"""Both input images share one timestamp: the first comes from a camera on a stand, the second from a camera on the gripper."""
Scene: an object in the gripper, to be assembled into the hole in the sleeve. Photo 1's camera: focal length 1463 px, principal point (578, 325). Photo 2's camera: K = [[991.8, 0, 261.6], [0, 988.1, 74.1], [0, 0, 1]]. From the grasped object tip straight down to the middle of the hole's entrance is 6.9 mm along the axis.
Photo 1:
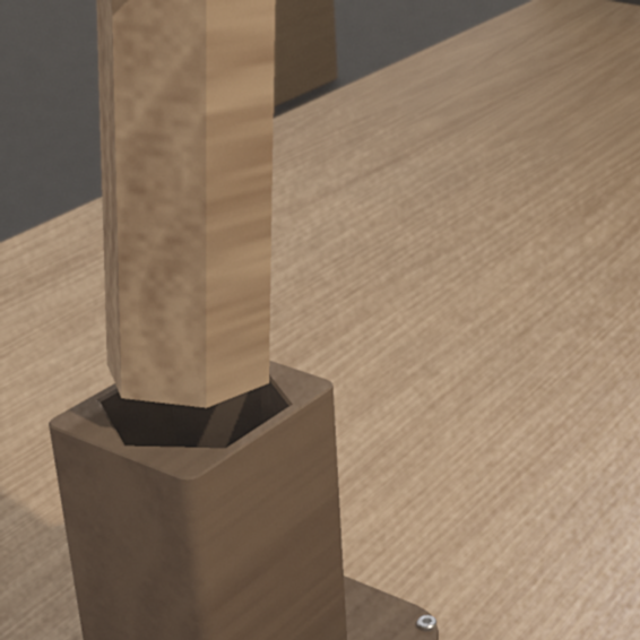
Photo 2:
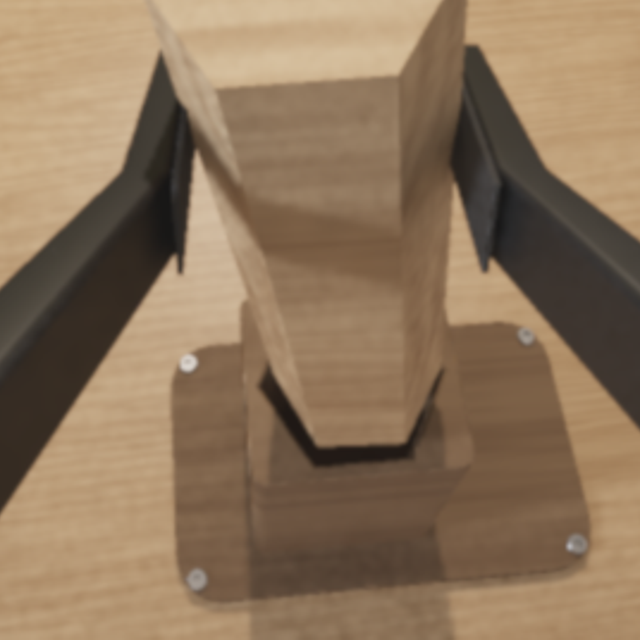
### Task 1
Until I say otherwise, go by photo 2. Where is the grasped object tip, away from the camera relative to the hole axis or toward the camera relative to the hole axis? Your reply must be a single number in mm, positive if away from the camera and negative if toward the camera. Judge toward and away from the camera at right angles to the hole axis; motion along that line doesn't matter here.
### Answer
-0.5
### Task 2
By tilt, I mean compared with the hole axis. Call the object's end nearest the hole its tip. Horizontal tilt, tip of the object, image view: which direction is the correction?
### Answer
Left
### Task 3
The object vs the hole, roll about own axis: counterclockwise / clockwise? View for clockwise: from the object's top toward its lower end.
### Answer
clockwise
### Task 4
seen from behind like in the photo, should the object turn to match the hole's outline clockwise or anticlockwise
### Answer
anticlockwise
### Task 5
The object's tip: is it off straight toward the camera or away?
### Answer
Away, by 2°.
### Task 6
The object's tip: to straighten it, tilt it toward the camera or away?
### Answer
Toward, by 2°.
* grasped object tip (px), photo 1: (187, 373)
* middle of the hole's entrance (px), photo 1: (194, 402)
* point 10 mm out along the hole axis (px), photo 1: (190, 360)
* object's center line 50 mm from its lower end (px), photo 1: (186, 143)
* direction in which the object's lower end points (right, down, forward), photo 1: [-0.09, 0.93, 0.36]
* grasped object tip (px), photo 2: (356, 370)
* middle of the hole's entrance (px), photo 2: (352, 378)
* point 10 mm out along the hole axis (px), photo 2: (355, 362)
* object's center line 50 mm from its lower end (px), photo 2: (343, 273)
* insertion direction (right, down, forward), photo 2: [0.00, 0.58, 0.81]
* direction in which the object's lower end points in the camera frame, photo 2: [0.12, 0.57, 0.81]
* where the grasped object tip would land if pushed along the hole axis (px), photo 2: (354, 381)
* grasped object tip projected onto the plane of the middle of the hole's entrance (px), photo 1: (190, 401)
